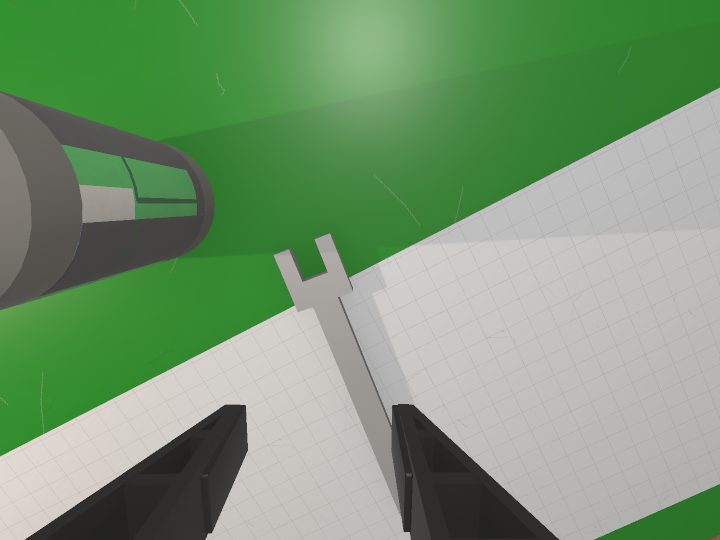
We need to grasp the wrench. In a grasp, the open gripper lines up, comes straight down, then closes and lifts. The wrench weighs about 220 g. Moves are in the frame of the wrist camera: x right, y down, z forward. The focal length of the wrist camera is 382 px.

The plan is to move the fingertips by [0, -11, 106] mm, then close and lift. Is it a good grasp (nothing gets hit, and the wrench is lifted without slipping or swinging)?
No

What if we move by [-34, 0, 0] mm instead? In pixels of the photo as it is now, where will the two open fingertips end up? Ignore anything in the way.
[127, 427] and [272, 427]

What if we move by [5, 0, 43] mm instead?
[292, 382] and [395, 382]
